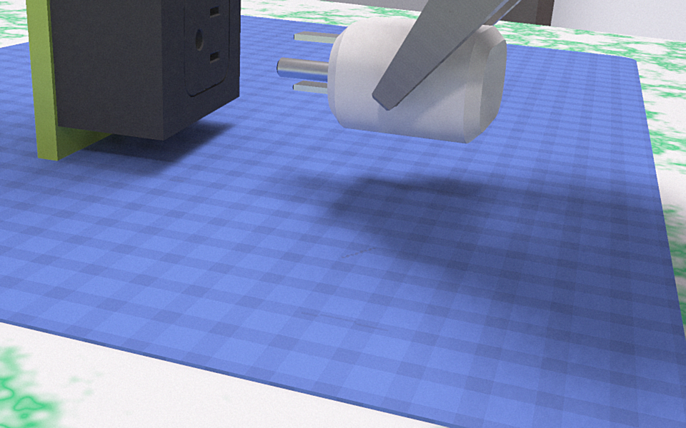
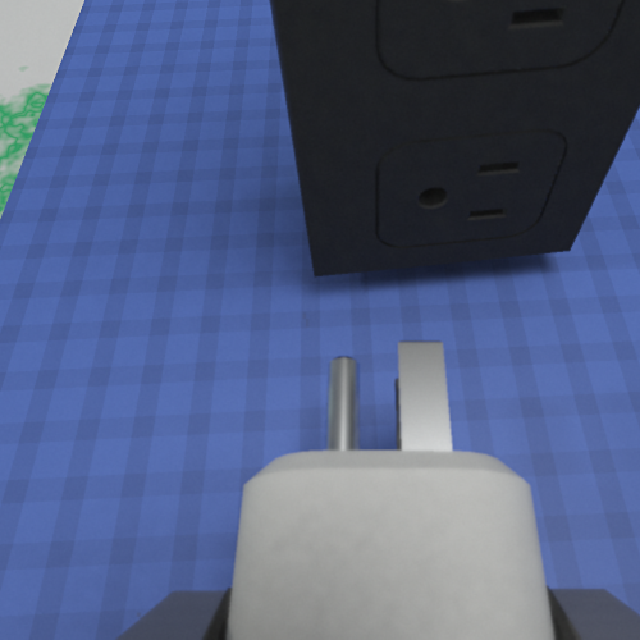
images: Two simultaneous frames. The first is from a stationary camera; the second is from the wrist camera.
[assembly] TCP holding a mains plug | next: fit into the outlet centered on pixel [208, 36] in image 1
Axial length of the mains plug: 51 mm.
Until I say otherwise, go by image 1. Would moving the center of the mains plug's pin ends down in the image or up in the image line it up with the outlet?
up
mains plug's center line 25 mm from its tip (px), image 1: [384, 73]
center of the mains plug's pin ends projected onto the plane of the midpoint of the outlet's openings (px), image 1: [179, 51]
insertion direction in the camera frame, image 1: [-0.97, -0.14, 0.20]
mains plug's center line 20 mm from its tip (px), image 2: [385, 502]
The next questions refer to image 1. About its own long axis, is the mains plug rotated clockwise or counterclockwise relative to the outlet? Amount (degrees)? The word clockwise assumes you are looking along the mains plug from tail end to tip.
1° clockwise
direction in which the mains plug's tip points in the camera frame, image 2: [0.01, -0.81, 0.59]
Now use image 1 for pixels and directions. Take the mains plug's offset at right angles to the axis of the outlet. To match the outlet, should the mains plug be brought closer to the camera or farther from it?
Farther
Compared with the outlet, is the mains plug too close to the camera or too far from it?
Too close
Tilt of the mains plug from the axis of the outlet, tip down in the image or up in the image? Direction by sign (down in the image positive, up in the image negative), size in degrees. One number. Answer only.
0
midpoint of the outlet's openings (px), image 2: [465, 195]
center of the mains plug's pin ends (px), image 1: [289, 63]
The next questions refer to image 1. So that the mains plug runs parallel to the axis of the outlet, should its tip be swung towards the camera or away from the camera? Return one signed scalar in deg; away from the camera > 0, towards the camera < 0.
-6
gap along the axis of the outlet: 2.95 cm
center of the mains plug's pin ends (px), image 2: [382, 361]
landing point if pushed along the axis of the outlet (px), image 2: [361, 209]
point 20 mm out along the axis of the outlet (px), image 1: [276, 43]
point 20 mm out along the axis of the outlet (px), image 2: [491, 290]
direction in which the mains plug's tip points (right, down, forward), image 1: [-0.94, -0.15, 0.31]
